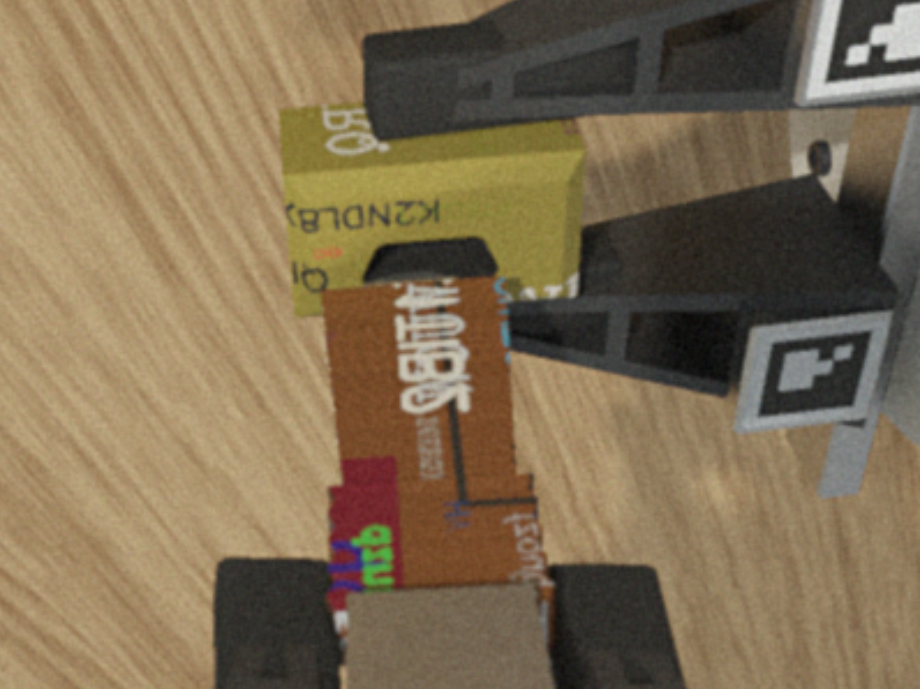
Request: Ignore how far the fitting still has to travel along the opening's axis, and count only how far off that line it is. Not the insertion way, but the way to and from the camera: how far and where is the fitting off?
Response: 1.9 mm too far from the camera
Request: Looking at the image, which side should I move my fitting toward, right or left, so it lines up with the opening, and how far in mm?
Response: Right, 2.4 mm
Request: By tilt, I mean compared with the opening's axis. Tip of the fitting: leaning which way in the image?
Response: Right
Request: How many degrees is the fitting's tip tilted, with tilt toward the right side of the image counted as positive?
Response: 2°
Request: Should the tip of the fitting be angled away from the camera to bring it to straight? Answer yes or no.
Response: no
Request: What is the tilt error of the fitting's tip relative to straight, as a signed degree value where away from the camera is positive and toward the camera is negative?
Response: +6°
